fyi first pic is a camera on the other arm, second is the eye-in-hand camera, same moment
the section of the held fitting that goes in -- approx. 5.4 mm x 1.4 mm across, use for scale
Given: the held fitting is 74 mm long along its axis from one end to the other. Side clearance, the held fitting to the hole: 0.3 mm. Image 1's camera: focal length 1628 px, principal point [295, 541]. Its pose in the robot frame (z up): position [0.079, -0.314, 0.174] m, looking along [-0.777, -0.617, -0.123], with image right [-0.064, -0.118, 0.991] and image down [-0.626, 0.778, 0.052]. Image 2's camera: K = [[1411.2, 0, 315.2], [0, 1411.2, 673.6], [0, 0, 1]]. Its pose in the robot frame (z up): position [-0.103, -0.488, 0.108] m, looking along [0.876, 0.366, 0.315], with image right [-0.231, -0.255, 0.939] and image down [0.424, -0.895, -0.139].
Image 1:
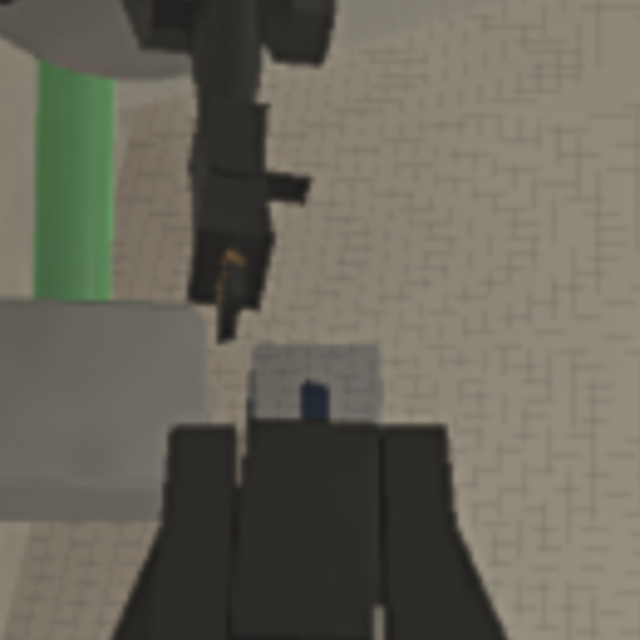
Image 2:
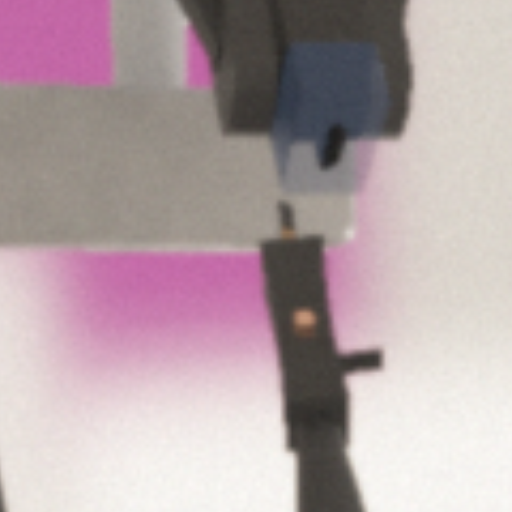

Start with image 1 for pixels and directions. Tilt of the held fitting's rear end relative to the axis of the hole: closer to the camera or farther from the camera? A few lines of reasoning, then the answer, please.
Tip at [230, 318]
30 mm back along its center line: [227, 99]
If it were straight, that would be at [254, 77]
The difference has a component of 23.5 px farther from the camera
At about 9.69 px/mm, that's 23.5 / 9.69 = 2.4 mm
Its rear end leans asin(2.4 / 30) = 5° that way, so its tip points closer to the camera
=> farther

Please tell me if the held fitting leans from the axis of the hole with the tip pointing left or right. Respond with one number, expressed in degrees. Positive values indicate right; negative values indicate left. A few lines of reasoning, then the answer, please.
Tip at [230, 318]
30 mm back along its center line: [227, 99]
If it were straight, that would be at [254, 77]
The difference has a component of 25.5 px left
At about 11.55 px/mm, that's 25.5 / 11.55 = 2.2 mm
Its rear end leans asin(2.2 / 30) = 4° that way, so its tip points right
=> 4

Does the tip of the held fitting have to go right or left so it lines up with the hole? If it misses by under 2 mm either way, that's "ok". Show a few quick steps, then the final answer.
Tip at [230, 318], hole at [316, 410]
Gap along the axis ≈ 9.7 mm
Pushed straight in, it lands at [221, 414]
Its miss has a component of 94.5 px left
Scale that way ≈ 14.15 px/mm
Offset = 94.5 / 14.15 = 6.7 mm
=> right
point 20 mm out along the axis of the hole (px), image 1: [325, 223]
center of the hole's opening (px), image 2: [334, 147]
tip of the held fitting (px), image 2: [286, 220]
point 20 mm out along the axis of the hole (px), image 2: [375, 310]
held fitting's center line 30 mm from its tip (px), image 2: [325, 478]
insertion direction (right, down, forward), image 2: [-0.18, -0.90, 0.39]
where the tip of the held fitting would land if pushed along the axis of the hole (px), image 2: [268, 142]

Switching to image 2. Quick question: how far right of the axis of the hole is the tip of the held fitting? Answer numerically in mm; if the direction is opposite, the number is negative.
-6.1
